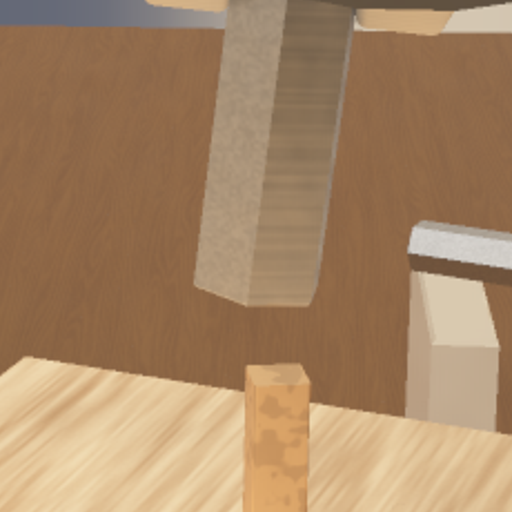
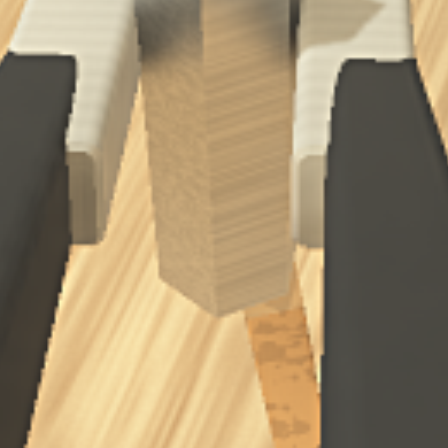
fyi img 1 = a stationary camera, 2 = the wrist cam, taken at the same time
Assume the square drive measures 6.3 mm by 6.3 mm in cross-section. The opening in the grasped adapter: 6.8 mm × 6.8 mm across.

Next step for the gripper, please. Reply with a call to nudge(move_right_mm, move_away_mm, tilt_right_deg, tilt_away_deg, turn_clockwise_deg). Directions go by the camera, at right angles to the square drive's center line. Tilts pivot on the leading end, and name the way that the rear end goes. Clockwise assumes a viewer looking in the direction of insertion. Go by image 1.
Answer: nudge(2.6, 3.3, -6, 0, 12)
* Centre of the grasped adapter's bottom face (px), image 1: (255, 286)
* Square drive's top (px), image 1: (277, 374)
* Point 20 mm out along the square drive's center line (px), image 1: (281, 205)
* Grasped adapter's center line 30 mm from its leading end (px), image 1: (291, 20)
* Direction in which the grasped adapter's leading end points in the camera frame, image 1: [-0.09, 0.96, 0.28]
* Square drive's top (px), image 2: (270, 287)
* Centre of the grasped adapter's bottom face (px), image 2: (230, 256)
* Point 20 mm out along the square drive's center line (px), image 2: (247, 178)
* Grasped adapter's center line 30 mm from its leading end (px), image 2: (222, 66)
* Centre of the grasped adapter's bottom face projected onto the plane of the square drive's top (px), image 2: (244, 316)
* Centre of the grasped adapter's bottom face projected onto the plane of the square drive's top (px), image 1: (253, 384)
